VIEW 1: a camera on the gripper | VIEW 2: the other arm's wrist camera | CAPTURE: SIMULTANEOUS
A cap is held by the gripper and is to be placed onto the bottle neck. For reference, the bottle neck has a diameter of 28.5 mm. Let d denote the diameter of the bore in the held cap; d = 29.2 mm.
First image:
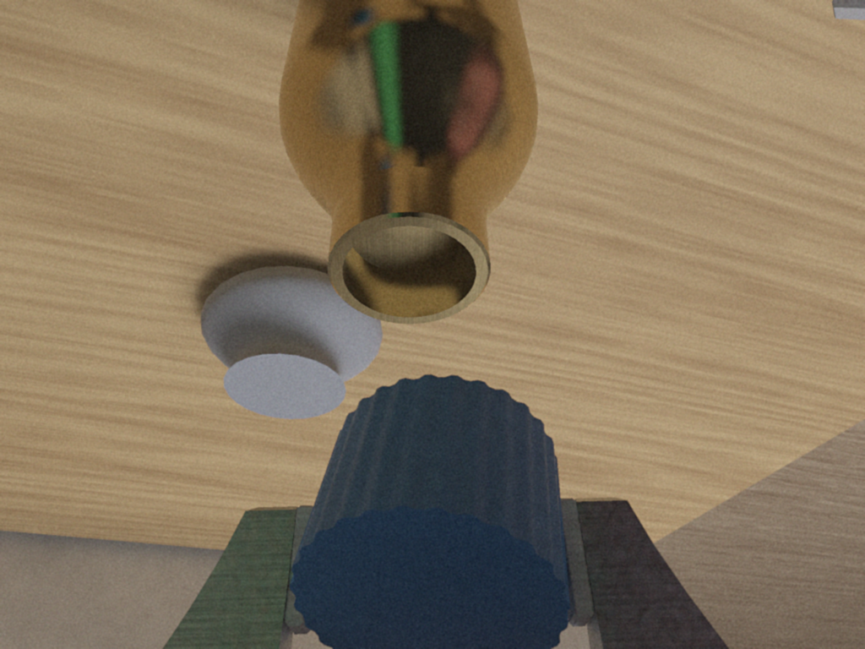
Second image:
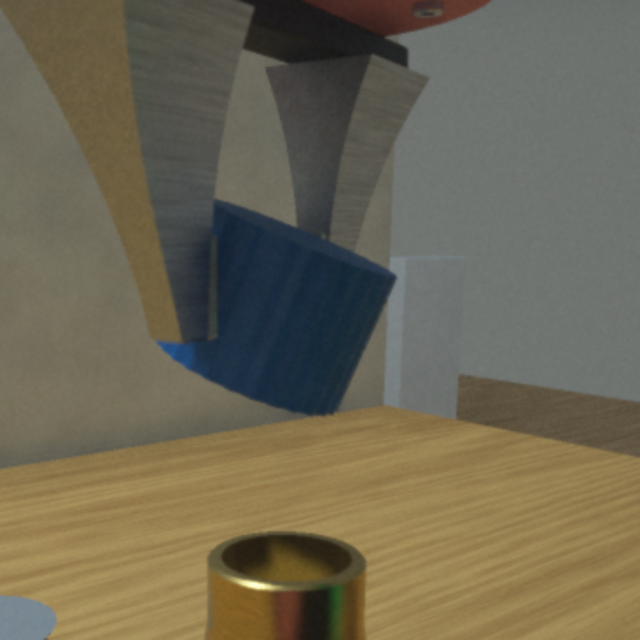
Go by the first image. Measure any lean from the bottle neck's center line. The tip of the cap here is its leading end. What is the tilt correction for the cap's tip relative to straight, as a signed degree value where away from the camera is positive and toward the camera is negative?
-21°
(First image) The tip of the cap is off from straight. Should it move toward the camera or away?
toward
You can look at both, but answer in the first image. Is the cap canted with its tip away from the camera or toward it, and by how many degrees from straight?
Tip away from the camera, 21°
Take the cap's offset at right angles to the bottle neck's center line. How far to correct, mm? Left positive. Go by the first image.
5.2 mm
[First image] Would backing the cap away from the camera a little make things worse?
Yes
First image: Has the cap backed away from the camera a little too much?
Yes
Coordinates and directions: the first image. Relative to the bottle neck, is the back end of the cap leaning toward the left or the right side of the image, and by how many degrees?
Toward the left side, 7 degrees
